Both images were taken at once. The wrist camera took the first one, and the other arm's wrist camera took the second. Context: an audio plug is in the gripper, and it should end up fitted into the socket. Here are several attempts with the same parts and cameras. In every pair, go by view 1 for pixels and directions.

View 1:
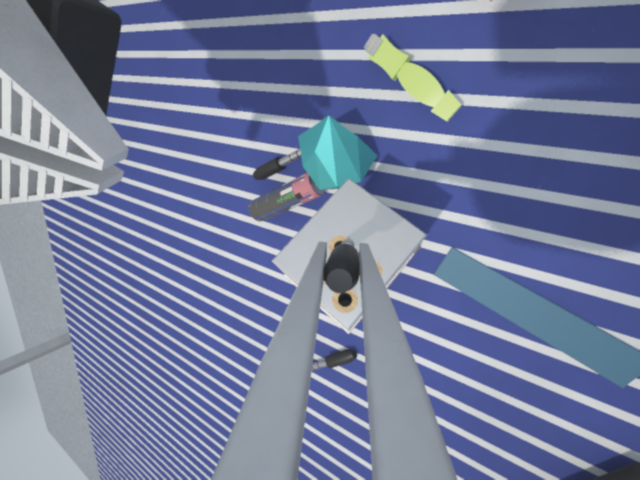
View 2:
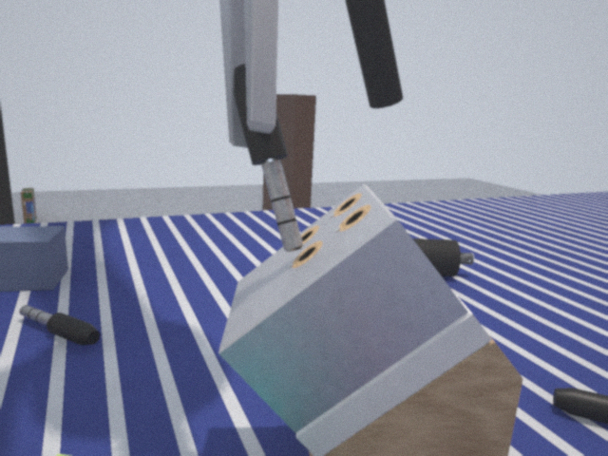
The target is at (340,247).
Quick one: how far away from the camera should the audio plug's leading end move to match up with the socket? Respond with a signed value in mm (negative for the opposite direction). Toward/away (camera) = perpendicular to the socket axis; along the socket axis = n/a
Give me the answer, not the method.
-0.3

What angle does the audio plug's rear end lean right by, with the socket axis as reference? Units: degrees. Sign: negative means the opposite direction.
-4

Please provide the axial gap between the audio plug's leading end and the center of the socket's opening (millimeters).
2.8 mm

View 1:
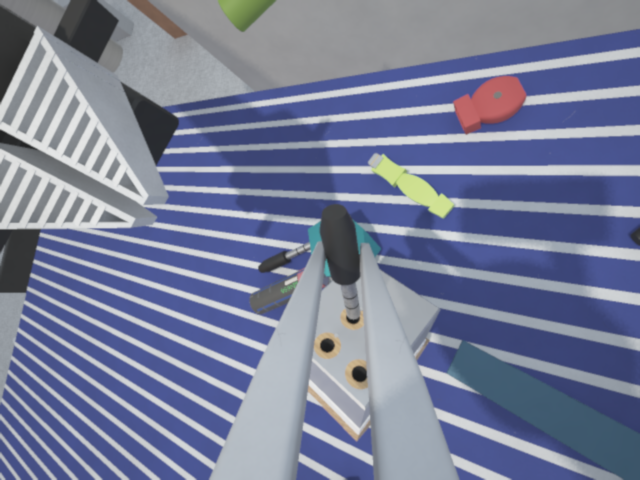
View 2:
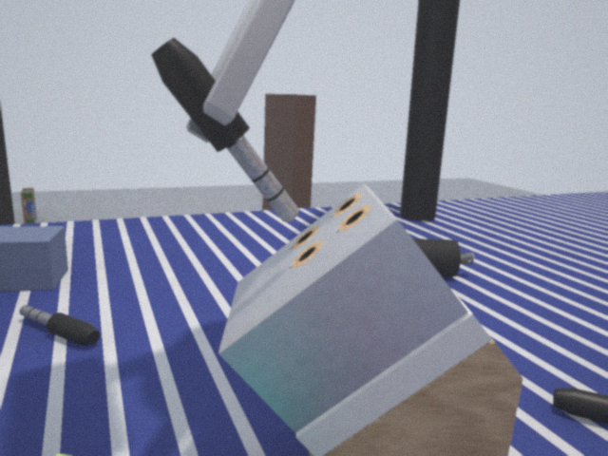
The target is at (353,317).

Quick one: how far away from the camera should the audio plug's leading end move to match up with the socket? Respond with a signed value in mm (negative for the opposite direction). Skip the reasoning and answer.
+4.4

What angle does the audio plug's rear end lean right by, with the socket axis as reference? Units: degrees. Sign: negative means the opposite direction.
-9

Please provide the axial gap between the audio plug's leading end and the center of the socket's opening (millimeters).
11.8 mm

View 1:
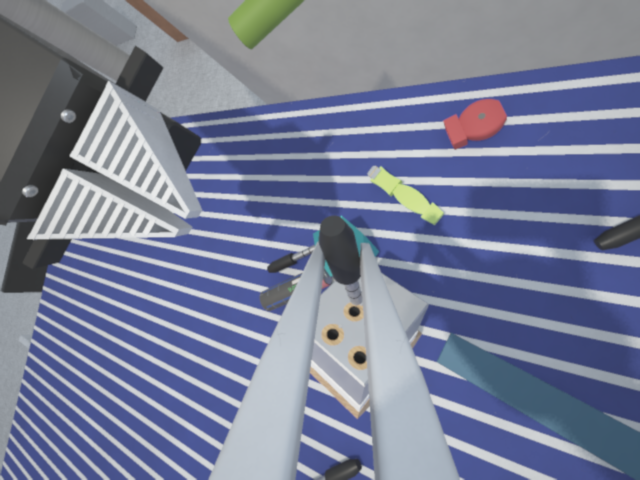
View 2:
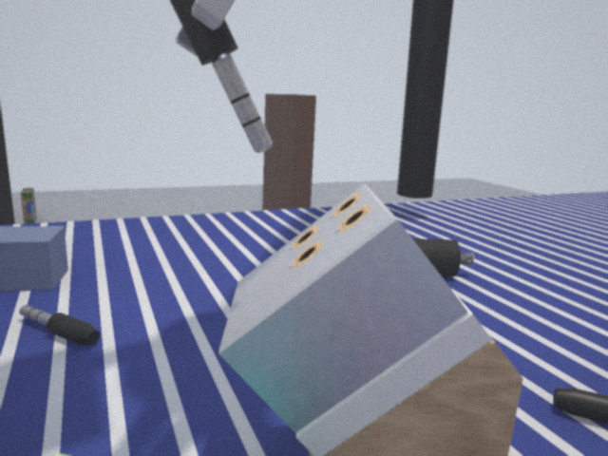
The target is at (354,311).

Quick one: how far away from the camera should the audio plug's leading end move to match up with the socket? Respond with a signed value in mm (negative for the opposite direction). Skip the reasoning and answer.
+12.1

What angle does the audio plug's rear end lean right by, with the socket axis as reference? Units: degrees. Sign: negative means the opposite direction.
-9

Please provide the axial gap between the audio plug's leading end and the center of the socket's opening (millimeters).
32.9 mm
